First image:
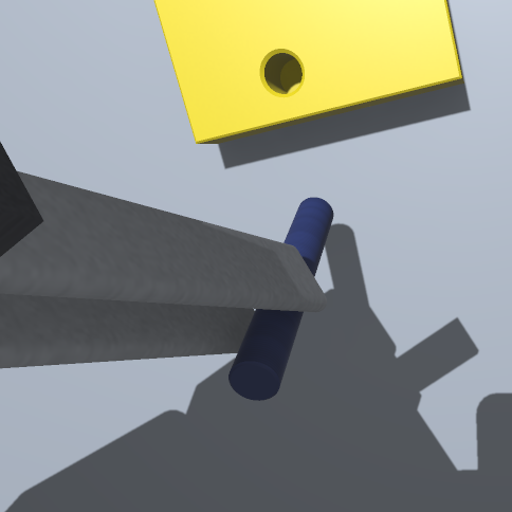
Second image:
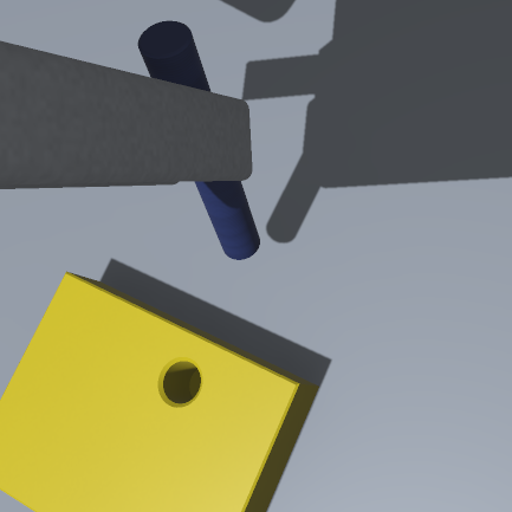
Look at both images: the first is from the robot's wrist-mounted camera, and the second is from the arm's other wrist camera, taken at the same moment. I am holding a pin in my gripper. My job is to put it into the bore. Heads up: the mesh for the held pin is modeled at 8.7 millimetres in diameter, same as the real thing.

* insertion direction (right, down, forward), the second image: [0.24, 0.31, 0.92]
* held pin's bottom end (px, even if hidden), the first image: (316, 212)
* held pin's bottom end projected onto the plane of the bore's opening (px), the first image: (317, 212)
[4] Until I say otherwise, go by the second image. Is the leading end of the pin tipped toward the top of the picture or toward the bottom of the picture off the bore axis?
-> down
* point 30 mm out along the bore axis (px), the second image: (105, 374)
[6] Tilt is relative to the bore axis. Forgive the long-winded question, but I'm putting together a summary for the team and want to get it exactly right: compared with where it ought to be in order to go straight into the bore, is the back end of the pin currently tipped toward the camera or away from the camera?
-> Toward
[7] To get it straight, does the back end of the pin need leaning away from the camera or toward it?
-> Away from the camera
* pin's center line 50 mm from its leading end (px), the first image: (272, 332)
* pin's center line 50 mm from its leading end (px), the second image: (186, 98)
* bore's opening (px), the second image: (180, 381)
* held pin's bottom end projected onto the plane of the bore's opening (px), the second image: (244, 245)
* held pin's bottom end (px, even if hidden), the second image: (241, 244)
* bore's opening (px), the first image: (282, 73)
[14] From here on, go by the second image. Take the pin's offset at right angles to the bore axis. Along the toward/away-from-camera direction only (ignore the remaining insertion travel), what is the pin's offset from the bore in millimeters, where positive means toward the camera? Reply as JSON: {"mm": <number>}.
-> {"mm": 4}
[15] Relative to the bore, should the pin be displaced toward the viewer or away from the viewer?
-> Away from the viewer
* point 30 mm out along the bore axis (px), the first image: (237, 59)
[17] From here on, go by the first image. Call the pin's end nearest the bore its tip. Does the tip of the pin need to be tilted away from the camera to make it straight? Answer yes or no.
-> no
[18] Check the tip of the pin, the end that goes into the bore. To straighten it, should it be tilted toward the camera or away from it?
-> Toward the camera
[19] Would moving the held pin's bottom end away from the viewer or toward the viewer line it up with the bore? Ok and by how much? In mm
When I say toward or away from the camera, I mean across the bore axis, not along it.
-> away, 6 mm
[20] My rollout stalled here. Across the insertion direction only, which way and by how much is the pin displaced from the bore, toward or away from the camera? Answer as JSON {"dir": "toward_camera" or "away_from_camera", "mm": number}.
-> {"dir": "toward_camera", "mm": 6}
